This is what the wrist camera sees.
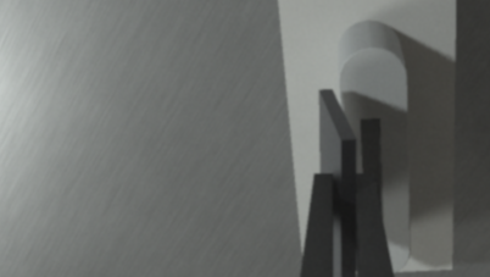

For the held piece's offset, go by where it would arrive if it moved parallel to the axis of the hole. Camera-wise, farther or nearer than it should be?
Nearer

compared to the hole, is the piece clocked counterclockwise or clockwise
clockwise

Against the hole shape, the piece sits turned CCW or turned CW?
CW

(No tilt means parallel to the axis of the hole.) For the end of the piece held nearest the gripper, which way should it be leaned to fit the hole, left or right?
left

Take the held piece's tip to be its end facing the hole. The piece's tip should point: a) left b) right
b

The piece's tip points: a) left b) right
a

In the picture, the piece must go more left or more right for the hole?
More right

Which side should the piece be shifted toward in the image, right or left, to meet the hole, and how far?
Right, 14.8 mm

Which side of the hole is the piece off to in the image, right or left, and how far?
Left, 14.8 mm

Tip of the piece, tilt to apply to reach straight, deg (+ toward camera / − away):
5°
